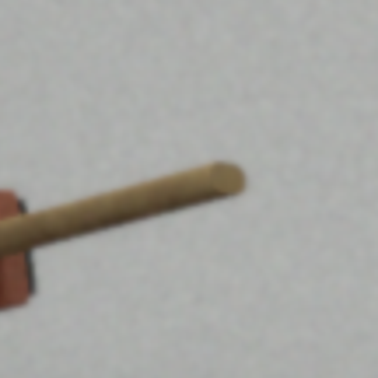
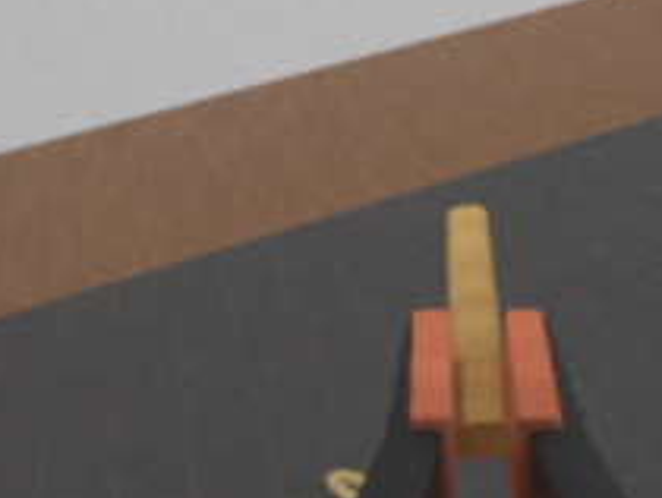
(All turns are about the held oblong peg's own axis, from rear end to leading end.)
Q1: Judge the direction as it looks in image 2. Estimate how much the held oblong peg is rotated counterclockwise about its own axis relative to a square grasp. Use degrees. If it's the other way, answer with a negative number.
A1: 7

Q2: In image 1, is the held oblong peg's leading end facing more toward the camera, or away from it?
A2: toward

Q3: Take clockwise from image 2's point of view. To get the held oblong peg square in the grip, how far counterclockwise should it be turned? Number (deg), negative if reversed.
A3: -7
